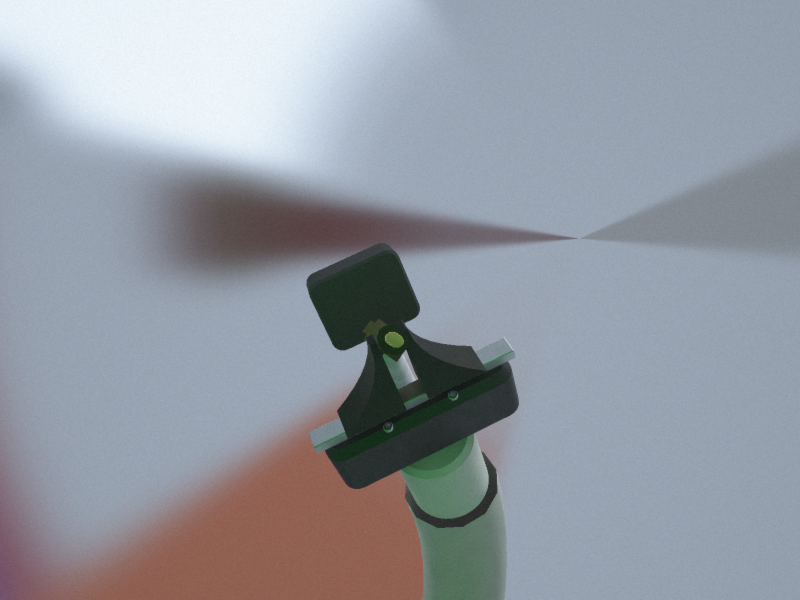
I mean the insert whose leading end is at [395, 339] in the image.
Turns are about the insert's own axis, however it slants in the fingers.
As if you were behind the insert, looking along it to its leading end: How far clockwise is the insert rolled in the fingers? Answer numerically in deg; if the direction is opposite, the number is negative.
29

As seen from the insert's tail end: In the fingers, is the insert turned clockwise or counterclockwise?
Clockwise

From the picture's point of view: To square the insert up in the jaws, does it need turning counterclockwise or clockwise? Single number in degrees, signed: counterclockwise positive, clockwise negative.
-29

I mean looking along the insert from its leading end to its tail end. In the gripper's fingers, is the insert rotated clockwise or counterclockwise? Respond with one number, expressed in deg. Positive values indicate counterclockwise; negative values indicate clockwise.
29
